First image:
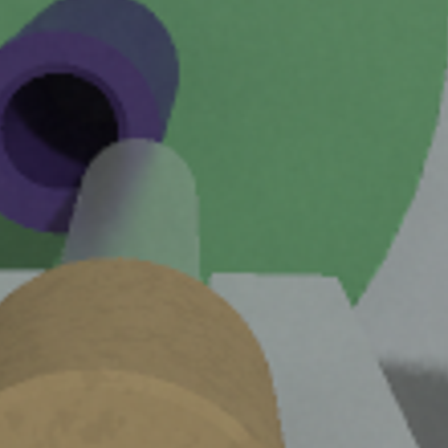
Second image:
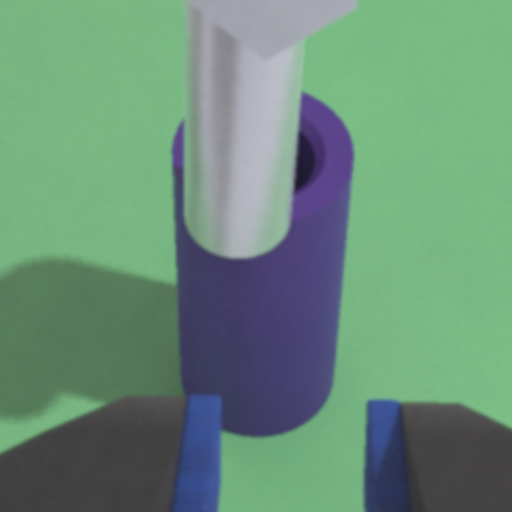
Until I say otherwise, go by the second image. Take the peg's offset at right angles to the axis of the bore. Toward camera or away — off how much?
7 mm toward the camera.
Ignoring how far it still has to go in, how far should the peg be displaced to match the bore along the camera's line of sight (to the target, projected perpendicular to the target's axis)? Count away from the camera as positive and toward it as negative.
+7 mm
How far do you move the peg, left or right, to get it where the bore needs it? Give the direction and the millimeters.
2 mm right
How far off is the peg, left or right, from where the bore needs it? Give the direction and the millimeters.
2 mm left
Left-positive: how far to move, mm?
-2 mm
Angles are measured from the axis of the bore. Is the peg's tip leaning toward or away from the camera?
It's leaning away from the camera.
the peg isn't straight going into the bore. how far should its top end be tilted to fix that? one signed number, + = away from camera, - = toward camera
+2°
